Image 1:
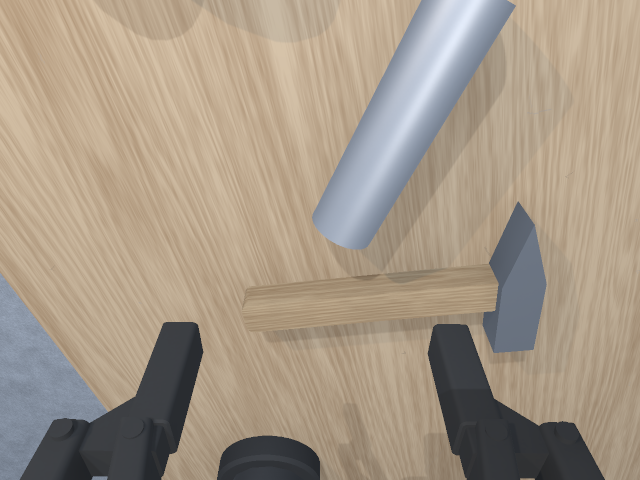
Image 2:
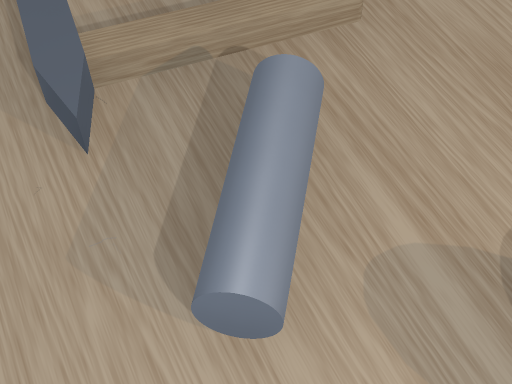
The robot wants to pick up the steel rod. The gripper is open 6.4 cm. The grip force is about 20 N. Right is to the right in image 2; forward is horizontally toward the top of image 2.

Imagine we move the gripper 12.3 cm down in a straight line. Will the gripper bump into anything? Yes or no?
Yes
